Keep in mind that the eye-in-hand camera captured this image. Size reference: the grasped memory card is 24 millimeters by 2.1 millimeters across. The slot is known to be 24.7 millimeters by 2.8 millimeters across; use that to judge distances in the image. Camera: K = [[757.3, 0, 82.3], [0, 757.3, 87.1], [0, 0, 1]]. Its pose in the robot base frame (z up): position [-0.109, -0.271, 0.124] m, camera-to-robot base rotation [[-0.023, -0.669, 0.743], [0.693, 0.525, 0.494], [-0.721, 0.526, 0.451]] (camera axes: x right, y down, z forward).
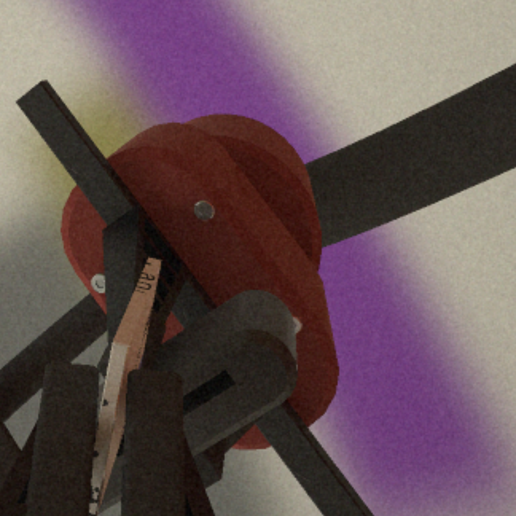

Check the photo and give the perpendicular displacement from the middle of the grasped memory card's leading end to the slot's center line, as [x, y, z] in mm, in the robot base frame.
[-10.0, 11.0, 4.4]
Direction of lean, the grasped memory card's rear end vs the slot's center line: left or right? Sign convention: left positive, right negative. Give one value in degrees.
-2
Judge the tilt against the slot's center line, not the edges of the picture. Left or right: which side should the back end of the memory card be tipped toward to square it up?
Left
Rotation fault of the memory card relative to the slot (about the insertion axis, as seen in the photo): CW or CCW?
CCW
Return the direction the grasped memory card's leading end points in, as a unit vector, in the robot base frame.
[0.79, 0.58, 0.22]
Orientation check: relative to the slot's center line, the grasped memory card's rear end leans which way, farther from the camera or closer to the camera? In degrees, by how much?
Farther, 1°
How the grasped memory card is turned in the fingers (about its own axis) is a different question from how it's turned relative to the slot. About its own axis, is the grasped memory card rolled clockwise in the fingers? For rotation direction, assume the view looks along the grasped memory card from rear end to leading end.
Yes
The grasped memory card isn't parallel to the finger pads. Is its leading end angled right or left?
Right
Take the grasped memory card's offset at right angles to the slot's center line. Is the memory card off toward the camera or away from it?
toward
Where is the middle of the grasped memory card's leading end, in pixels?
(142, 326)
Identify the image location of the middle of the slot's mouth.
(170, 414)
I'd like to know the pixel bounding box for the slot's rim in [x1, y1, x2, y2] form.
[108, 369, 236, 457]
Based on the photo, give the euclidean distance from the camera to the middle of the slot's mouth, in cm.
13.8 cm
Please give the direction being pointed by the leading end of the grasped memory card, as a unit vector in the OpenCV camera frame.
[0.22, -0.11, 0.97]
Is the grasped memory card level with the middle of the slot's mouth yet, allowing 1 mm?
Yes
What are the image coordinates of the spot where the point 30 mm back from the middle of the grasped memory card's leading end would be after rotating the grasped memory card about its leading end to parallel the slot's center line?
(102, 417)
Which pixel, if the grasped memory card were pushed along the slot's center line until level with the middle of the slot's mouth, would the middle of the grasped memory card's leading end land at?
(142, 325)
